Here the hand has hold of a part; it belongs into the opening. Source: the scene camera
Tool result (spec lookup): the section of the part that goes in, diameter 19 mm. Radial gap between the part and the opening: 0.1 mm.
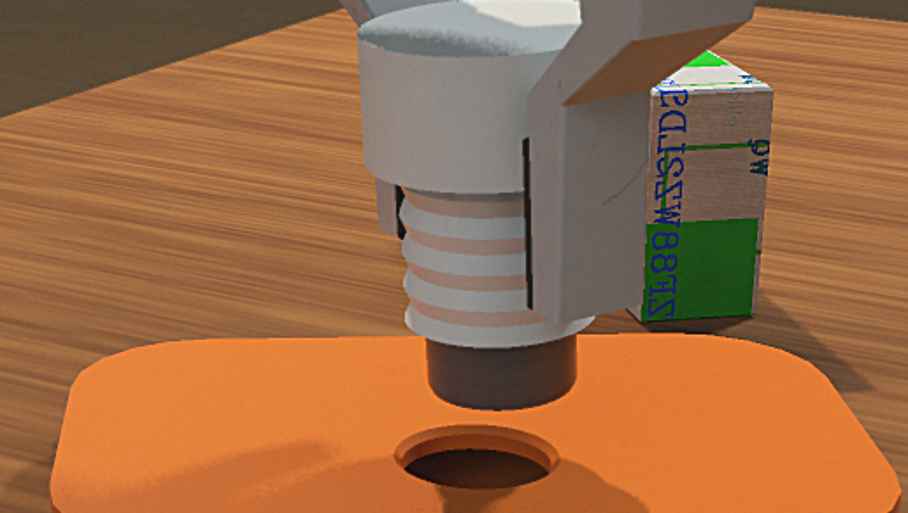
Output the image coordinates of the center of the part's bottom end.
x=502, y=383
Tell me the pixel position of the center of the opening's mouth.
x=476, y=455
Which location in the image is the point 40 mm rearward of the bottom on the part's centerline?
x=492, y=74
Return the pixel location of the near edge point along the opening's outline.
x=475, y=485
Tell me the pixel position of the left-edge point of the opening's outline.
x=401, y=453
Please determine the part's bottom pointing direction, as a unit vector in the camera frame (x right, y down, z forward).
[0.06, 0.92, 0.38]
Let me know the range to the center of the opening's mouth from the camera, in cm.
26.8 cm
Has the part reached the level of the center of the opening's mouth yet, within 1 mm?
no
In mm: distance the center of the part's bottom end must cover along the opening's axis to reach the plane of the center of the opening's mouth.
9.4 mm
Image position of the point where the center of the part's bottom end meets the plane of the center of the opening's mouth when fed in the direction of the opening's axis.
x=500, y=451
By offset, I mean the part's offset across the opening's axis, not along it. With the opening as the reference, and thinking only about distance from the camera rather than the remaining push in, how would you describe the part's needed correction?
Closer to the camera
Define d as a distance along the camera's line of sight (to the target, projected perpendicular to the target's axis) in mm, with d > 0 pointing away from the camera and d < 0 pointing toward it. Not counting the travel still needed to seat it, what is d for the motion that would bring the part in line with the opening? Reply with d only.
-1.6
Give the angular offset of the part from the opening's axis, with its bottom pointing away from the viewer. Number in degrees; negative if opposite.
1
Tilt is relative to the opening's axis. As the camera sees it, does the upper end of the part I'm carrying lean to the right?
No
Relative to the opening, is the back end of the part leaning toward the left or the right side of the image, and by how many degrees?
Toward the left side, 3 degrees
